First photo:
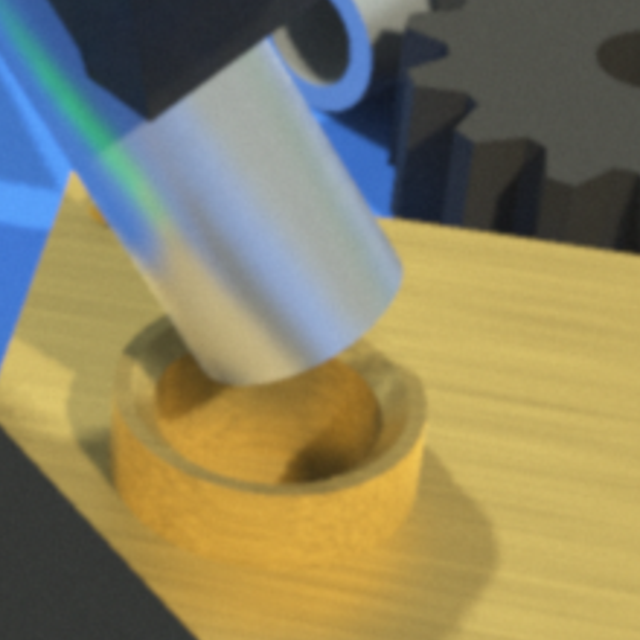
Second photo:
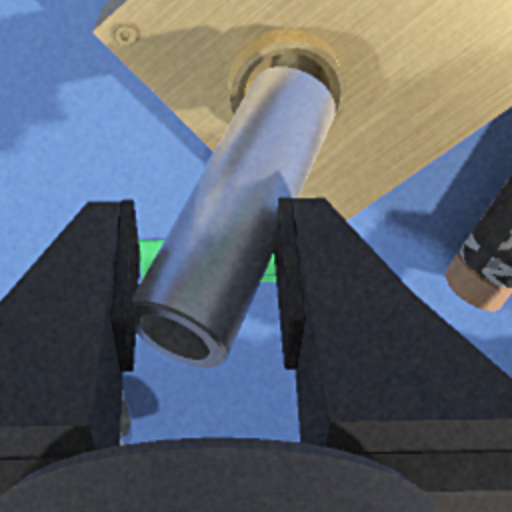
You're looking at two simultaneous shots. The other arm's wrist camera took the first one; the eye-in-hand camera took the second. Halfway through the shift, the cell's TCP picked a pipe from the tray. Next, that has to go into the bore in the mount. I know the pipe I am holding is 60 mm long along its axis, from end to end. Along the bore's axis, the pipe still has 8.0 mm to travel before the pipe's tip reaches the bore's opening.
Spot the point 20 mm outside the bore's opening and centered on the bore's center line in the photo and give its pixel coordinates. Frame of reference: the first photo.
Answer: [286, 211]

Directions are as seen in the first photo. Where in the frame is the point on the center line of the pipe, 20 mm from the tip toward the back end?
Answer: [186, 132]

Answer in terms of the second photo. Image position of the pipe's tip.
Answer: [292, 101]

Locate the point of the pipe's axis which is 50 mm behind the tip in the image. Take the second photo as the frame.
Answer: [199, 287]

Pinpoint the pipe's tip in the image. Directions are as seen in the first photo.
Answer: [298, 310]

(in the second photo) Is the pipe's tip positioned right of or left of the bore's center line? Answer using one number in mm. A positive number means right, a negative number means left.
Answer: 0.6

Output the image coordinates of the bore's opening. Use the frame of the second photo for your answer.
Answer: [288, 96]

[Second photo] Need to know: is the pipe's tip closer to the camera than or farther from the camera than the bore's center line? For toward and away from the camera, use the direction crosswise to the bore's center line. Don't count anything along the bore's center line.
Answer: Closer

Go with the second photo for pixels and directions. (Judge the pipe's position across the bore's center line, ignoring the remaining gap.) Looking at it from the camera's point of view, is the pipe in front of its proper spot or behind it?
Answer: front

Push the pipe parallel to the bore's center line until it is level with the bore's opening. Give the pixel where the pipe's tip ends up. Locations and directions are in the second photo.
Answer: [288, 86]

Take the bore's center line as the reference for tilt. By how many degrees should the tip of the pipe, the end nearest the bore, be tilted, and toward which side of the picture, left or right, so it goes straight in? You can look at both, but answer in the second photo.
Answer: 29° to the left

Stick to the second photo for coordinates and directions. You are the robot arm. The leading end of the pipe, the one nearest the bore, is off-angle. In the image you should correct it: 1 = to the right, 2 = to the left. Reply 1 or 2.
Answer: 2

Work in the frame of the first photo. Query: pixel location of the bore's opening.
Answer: [268, 392]

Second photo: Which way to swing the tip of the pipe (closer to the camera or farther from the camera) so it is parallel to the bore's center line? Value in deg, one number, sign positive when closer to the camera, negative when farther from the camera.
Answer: -14

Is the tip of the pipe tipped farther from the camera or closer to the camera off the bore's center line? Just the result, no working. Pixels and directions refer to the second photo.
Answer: Closer

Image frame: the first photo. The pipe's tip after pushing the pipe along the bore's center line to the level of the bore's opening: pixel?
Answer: [291, 381]

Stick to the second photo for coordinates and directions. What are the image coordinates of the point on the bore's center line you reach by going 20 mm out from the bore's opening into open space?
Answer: [298, 136]
